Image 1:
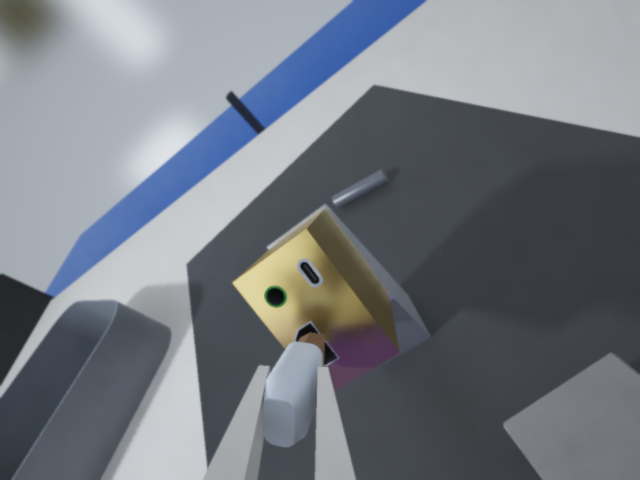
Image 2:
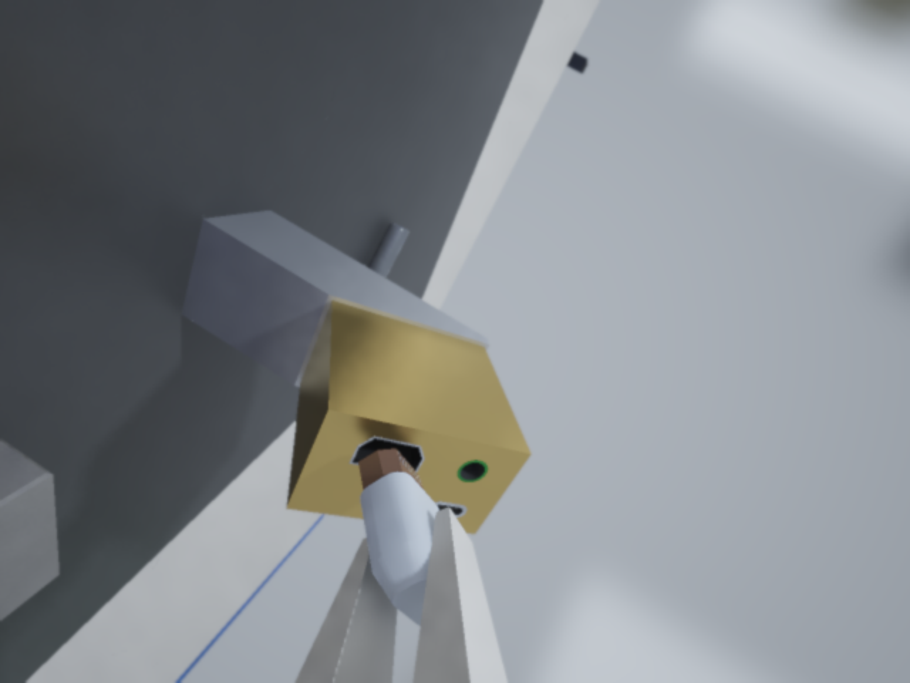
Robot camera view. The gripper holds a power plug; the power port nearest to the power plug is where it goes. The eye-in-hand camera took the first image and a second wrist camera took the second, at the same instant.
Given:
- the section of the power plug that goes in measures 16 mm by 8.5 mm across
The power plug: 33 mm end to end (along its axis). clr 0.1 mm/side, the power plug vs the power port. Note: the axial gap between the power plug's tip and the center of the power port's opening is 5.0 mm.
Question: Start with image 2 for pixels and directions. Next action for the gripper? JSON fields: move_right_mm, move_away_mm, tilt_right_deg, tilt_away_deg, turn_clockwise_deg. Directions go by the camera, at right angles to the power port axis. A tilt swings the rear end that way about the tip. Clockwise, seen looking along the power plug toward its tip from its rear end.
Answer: {"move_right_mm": 0.0, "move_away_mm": -0.1, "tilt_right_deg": -6, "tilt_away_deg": 3, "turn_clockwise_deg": -38}
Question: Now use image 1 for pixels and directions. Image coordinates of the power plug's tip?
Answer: [312, 353]
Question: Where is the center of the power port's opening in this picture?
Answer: [314, 346]
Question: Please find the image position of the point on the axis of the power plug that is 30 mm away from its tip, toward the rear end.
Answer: [283, 414]
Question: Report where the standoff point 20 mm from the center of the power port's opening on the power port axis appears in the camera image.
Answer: [304, 380]
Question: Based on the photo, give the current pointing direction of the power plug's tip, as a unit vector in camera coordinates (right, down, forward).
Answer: [0.23, -0.21, 0.95]
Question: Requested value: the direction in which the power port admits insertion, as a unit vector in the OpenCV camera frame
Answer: [0.13, -0.22, 0.97]
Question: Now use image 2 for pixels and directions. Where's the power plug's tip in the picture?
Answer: [392, 471]
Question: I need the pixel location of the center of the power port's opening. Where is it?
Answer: [390, 455]
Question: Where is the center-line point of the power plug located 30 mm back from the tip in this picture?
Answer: [421, 587]
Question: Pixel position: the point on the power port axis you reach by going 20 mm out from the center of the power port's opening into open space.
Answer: [398, 525]
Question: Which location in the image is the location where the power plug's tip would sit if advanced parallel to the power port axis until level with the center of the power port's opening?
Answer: [390, 455]
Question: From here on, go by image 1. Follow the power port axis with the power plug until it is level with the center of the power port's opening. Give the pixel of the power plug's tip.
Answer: [314, 346]
